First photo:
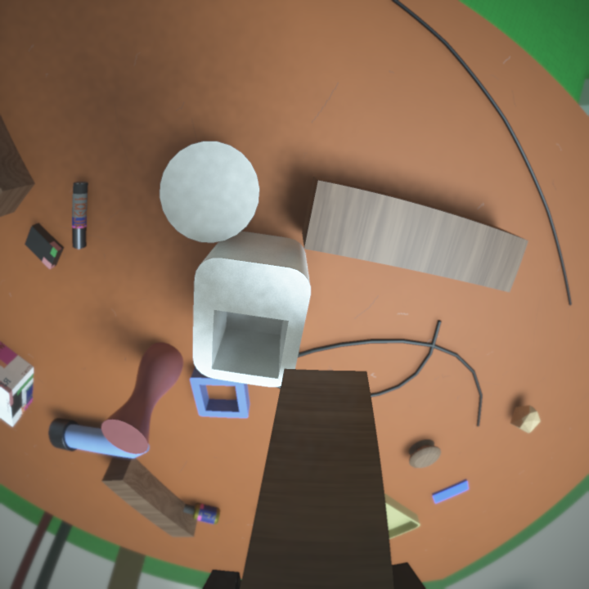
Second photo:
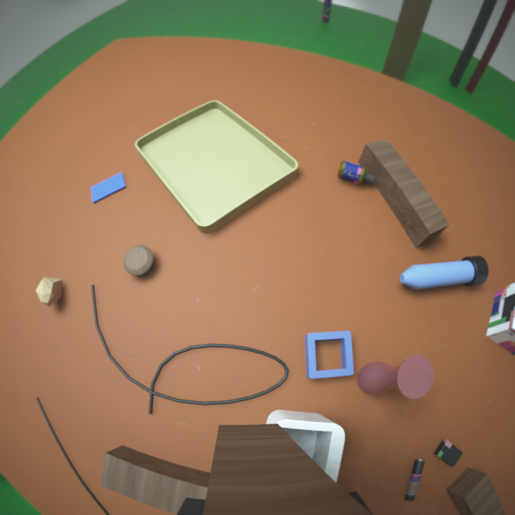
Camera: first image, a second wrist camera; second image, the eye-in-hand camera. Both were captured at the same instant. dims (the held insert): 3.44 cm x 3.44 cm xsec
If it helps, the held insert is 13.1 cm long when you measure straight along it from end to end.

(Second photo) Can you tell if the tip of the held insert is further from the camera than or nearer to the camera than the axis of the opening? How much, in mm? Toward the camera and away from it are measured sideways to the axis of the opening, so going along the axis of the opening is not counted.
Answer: nearer, 18.7 mm

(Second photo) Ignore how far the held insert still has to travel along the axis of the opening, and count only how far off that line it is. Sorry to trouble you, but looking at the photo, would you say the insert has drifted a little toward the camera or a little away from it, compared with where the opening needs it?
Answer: toward

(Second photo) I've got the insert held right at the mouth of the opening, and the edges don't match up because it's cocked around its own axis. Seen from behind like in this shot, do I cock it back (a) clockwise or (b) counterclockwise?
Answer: a

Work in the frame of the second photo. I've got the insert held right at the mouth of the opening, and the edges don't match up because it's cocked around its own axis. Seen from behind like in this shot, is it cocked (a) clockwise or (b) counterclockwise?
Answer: b

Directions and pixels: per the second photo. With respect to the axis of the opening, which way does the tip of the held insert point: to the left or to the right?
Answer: left

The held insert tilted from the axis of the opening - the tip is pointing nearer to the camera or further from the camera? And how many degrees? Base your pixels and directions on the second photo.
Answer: nearer, 2°

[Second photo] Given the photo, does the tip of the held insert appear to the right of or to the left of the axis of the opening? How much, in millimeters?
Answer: left, 32.6 mm

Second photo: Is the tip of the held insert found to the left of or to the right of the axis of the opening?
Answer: left
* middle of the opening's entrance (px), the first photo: [247, 346]
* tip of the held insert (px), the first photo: [323, 400]
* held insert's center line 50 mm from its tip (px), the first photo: [320, 497]
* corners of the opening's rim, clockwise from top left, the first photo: [214, 309], [288, 320], [278, 378], [211, 369]
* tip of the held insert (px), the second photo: [249, 451]
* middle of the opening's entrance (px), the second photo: [303, 453]
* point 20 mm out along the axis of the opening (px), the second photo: [308, 461]
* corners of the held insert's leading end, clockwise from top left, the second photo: [219, 424], [277, 423], [278, 474], [220, 476]
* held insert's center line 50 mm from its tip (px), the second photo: [257, 482]
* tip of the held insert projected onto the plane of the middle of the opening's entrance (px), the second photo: [250, 440]
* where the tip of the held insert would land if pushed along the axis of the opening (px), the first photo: [319, 363]
